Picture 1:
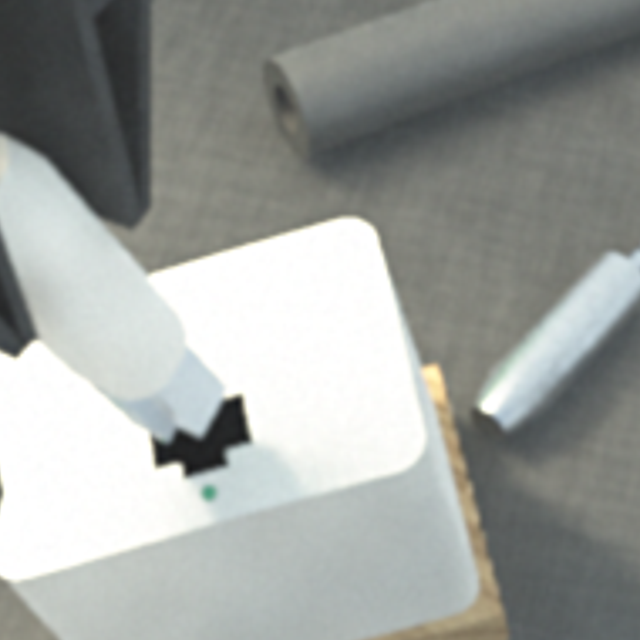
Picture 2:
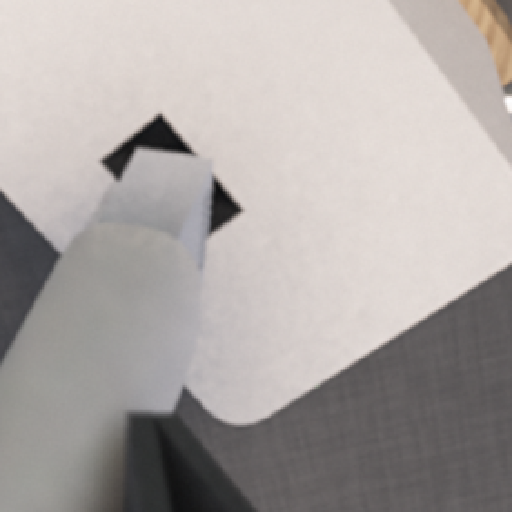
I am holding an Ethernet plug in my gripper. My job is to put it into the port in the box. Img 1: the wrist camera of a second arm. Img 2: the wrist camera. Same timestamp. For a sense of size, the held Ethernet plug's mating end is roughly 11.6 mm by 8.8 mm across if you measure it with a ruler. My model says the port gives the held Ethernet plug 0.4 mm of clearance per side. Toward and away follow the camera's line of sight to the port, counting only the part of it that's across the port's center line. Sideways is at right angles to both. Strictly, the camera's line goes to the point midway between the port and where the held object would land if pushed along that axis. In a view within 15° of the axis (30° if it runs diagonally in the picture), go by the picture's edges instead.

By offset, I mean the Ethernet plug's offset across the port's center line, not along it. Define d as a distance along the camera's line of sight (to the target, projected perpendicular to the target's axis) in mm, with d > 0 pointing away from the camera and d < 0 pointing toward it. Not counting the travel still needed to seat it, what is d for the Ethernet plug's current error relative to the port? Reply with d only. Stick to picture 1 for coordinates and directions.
1.0
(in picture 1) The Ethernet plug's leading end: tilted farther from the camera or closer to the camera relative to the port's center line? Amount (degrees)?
Farther, 6.9 degrees
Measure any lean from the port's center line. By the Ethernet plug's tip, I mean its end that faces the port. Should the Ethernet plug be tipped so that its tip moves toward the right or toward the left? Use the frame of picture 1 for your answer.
Its tip should move toward the left.
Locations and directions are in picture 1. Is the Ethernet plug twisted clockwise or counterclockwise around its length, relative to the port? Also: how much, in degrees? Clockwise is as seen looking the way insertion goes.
Clockwise, 42.6 degrees
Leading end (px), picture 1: (174, 393)
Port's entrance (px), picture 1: (198, 431)
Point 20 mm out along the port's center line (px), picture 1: (146, 340)
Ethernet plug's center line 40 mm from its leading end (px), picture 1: (27, 244)
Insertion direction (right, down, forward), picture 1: [0.14, 0.48, 0.87]
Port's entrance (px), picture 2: (172, 186)
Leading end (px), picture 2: (172, 213)
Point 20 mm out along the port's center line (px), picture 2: (160, 293)
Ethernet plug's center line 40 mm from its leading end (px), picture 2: (42, 491)
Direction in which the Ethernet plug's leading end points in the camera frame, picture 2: [0.29, -0.64, 0.71]
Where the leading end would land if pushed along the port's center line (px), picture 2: (176, 176)
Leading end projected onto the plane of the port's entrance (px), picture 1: (193, 426)
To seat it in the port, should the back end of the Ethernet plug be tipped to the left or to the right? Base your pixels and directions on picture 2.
right
